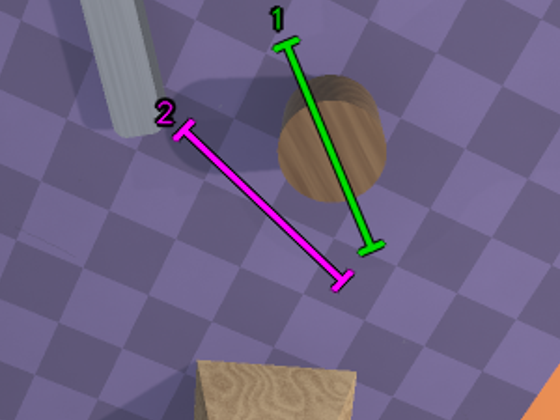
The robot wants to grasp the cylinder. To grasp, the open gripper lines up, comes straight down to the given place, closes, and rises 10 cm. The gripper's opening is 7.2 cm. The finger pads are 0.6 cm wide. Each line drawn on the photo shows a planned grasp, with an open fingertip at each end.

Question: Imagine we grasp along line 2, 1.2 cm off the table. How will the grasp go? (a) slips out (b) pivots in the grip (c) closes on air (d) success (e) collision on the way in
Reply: c
